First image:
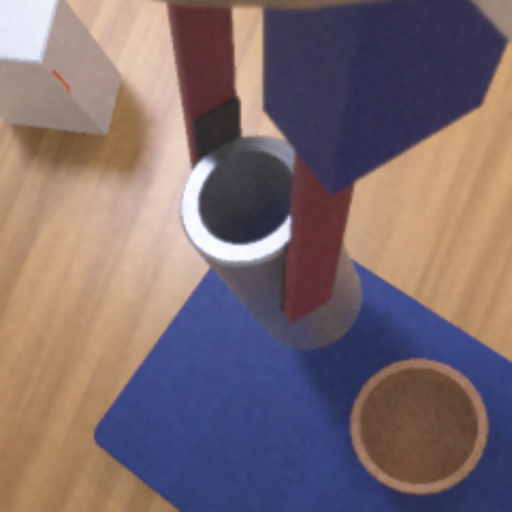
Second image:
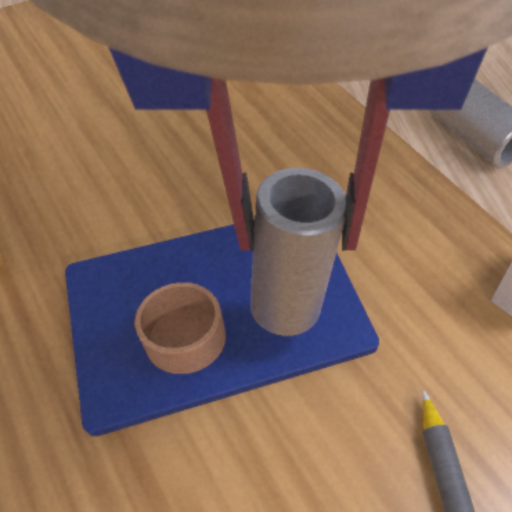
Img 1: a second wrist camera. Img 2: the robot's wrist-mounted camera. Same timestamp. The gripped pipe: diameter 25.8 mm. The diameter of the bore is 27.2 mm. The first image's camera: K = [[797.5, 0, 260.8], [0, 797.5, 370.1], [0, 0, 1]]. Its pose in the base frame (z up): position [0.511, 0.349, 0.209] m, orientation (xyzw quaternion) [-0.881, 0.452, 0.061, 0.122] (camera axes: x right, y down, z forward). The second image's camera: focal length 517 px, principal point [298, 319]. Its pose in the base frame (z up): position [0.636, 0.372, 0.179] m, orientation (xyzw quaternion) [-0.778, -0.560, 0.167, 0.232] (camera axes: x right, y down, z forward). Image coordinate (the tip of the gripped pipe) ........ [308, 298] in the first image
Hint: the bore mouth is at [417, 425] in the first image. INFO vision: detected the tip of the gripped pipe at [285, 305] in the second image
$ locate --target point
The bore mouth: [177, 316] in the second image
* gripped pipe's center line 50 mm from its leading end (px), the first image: [251, 206]
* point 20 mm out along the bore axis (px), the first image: [414, 416]
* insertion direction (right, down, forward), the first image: [0.22, 0.16, 0.96]
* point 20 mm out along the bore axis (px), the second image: [166, 282]
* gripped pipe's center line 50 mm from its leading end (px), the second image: [301, 206]
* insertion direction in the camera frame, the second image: [0.00, 0.55, 0.84]
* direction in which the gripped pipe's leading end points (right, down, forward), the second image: [-0.11, 0.53, 0.84]
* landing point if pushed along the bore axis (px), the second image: [285, 310]
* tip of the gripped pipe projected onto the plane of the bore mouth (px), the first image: [310, 301]
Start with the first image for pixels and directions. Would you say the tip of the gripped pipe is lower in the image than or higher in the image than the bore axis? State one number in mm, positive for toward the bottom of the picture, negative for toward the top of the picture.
-31
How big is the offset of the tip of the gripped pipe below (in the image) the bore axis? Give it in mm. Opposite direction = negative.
-31
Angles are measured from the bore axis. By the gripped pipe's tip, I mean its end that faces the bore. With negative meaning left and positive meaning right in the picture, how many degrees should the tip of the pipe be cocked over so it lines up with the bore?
-3°
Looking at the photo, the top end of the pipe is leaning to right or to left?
left
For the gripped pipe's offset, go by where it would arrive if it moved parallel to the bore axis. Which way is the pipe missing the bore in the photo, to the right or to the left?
It's missing it to the left.
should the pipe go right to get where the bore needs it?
yes
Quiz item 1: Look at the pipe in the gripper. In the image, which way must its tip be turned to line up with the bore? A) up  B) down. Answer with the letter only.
A
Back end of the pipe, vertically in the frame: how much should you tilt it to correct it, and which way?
6°, down
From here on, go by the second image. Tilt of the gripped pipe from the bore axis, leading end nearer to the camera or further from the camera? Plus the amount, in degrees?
further, 2 degrees
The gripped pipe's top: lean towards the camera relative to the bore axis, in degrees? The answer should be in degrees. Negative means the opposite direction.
2
